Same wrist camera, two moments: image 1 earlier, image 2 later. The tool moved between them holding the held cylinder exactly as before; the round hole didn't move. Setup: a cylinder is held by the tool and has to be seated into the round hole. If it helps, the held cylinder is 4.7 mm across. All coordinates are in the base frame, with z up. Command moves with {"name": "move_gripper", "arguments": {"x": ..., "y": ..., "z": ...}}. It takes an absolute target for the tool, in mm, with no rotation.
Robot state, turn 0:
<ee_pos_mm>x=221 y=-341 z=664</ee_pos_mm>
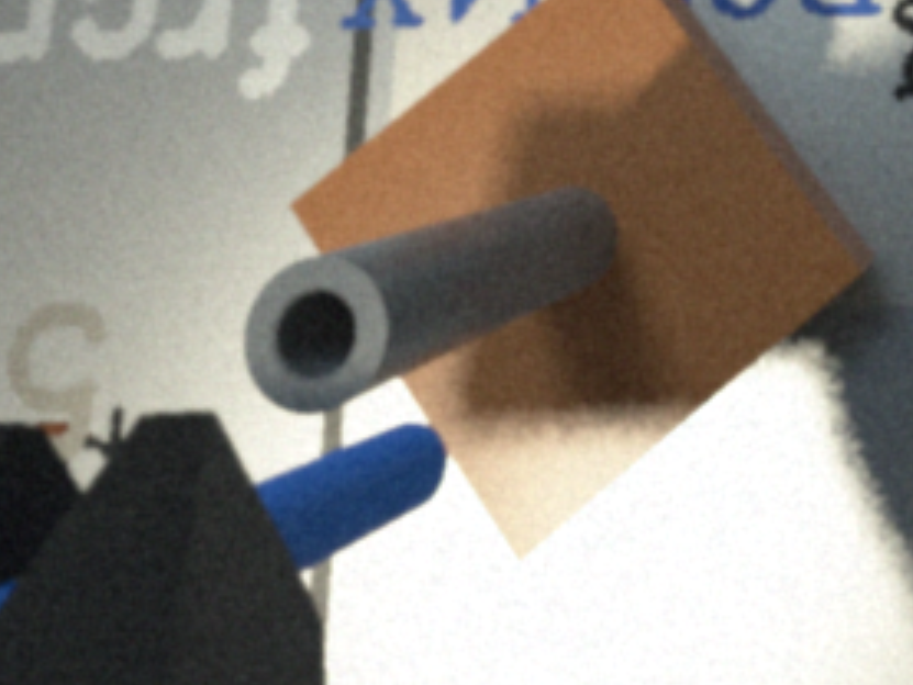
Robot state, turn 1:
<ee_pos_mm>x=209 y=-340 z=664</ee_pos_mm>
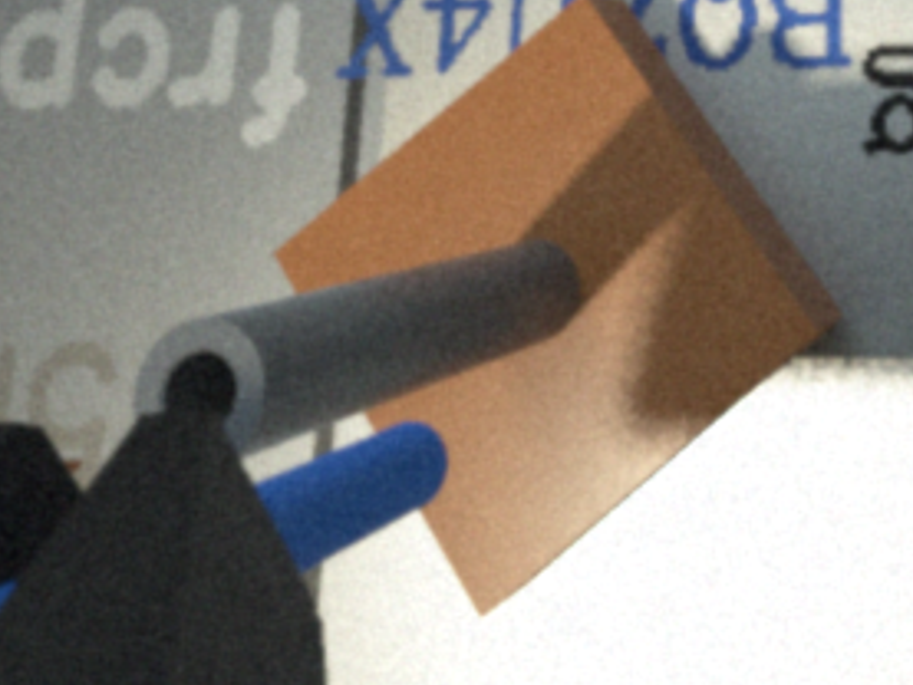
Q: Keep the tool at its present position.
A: {"name": "move_gripper", "arguments": {"x": 209, "y": -340, "z": 664}}
